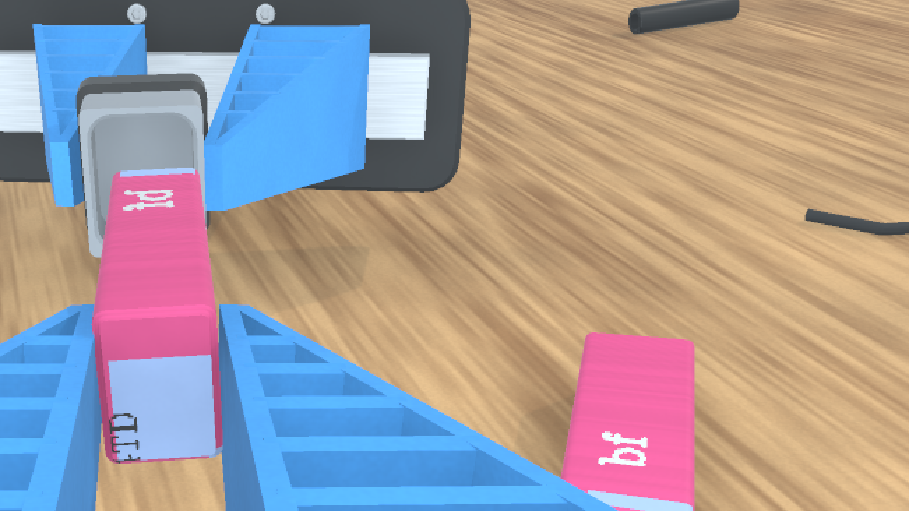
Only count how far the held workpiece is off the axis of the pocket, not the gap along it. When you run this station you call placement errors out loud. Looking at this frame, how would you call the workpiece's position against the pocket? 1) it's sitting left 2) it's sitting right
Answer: 2

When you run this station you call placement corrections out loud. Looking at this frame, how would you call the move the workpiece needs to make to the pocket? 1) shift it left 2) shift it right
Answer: 1

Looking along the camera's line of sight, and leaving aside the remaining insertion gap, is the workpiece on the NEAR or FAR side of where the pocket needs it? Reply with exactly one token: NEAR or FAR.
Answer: FAR

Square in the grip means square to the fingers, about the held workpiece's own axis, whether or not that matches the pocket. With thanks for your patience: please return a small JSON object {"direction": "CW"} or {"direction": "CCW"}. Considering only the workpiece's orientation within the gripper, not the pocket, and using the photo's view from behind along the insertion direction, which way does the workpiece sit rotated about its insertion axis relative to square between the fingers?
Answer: {"direction": "CCW"}

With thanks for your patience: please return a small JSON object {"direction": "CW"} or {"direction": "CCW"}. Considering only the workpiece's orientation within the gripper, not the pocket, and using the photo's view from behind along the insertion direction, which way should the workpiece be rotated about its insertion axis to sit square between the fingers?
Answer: {"direction": "CW"}

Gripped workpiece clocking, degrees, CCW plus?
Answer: +3.8°
